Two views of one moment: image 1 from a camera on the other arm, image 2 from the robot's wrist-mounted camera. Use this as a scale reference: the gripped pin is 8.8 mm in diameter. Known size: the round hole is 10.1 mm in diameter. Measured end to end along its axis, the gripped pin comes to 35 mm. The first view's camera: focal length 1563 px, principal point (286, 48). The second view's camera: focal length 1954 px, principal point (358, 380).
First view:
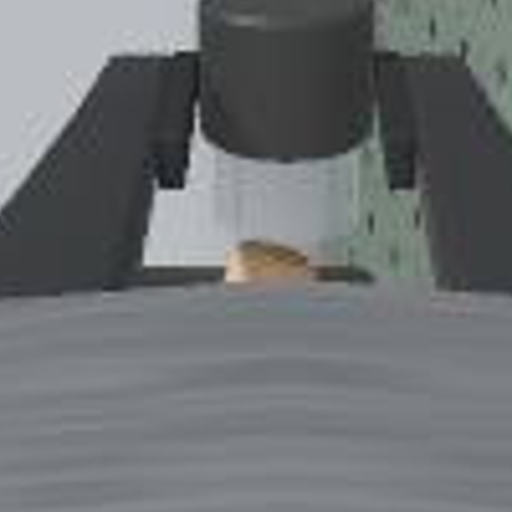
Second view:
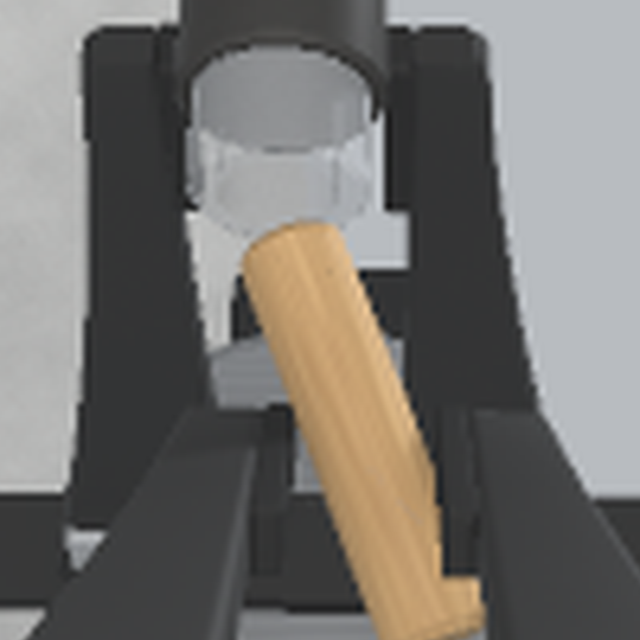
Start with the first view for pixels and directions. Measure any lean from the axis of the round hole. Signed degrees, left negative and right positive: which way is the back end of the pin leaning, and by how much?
-21°
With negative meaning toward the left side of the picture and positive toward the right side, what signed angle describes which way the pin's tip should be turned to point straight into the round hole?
-21°
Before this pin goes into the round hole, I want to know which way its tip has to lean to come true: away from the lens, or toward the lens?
Toward the lens
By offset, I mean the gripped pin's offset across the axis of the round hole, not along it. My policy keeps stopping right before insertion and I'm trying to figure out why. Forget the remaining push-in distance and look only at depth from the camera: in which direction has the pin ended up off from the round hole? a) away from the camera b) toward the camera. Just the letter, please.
b
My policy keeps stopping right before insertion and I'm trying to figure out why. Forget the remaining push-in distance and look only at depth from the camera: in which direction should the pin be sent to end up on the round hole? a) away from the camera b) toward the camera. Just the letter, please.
a
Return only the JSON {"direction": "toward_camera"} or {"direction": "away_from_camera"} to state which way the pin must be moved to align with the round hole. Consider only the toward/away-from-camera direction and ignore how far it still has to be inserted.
{"direction": "away_from_camera"}
